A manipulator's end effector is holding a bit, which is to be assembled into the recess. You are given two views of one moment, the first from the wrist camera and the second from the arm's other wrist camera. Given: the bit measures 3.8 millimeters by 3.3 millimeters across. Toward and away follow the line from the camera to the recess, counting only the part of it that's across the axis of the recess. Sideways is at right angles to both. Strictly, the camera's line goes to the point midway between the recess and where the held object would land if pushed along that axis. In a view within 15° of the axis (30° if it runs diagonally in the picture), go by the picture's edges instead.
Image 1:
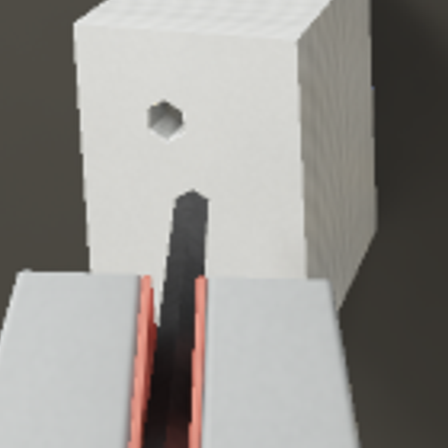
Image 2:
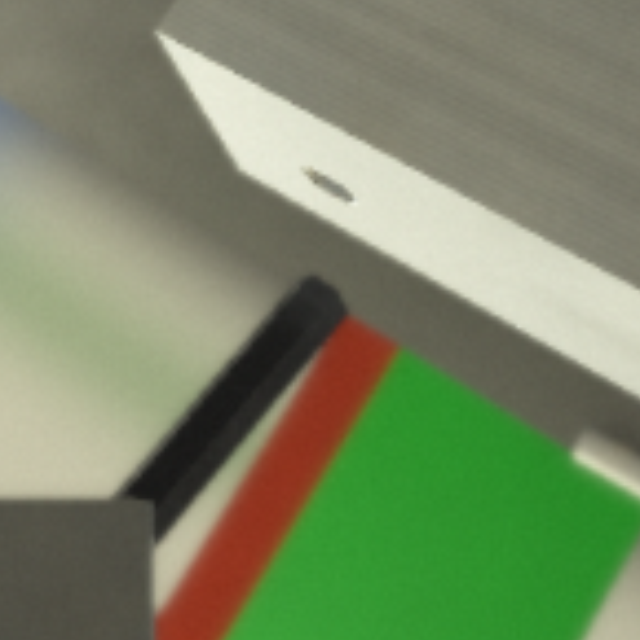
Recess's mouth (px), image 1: (165, 121)
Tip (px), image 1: (191, 206)
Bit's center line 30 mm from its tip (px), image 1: (173, 388)
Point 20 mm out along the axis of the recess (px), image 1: (79, 209)
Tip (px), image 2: (325, 293)
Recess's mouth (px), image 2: (330, 186)
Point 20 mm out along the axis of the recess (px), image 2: (164, 447)
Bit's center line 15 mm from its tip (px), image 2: (172, 475)
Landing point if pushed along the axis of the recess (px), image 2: (386, 196)
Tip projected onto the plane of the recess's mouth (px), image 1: (217, 174)
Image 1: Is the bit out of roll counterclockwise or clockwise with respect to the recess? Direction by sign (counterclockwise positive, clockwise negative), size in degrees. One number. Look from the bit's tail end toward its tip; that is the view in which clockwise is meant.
-4
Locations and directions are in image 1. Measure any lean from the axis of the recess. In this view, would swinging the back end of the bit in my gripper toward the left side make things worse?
No
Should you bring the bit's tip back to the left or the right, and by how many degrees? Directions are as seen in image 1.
The right, 13°
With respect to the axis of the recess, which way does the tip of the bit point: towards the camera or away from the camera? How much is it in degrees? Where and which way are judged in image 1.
Away, 14 degrees
